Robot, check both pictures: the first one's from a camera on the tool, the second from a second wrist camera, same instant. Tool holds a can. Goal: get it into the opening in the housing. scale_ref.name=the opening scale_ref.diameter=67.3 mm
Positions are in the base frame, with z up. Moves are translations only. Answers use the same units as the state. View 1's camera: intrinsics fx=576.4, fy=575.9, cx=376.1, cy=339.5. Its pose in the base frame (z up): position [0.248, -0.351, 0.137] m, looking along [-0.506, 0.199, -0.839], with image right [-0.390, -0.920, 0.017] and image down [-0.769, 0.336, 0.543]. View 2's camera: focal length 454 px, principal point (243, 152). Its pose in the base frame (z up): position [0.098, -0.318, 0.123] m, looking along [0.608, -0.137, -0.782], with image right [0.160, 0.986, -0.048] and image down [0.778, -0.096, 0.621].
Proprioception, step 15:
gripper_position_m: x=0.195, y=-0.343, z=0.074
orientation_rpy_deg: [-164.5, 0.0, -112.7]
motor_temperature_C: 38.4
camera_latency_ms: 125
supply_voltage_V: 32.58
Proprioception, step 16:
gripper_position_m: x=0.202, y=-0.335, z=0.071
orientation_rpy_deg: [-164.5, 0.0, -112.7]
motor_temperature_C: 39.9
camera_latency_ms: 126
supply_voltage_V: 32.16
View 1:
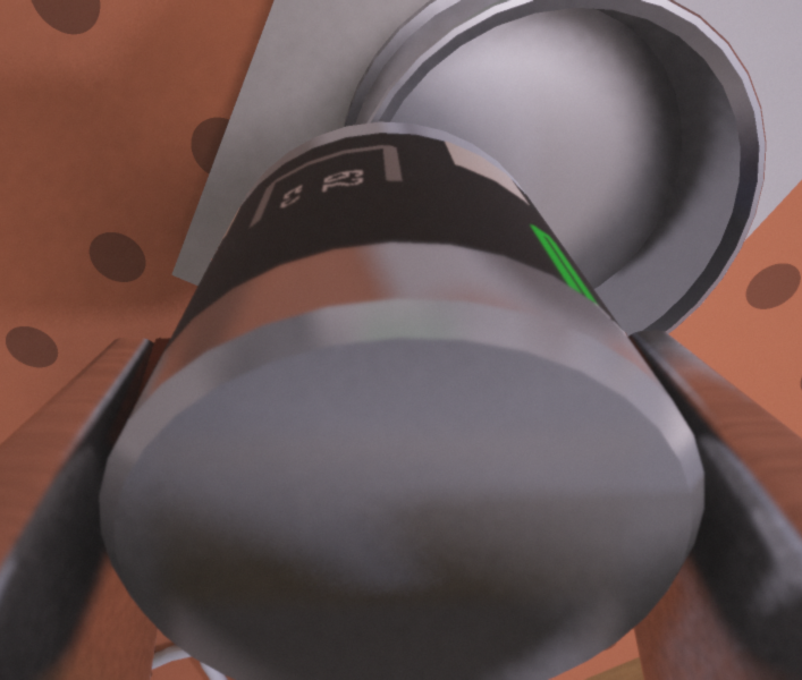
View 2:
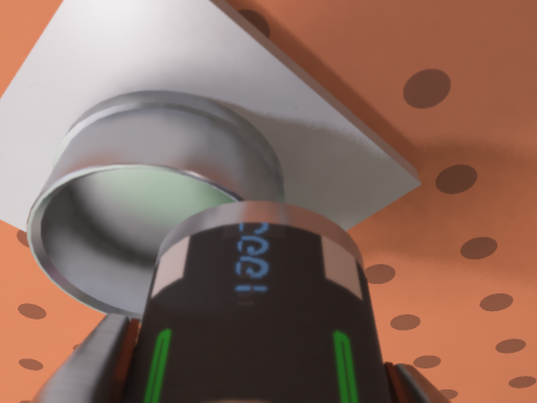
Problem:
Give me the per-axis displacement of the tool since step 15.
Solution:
x=0.007, y=0.008, z=-0.003
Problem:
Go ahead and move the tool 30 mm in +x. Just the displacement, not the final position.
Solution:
x=0.030, y=0.000, z=0.000
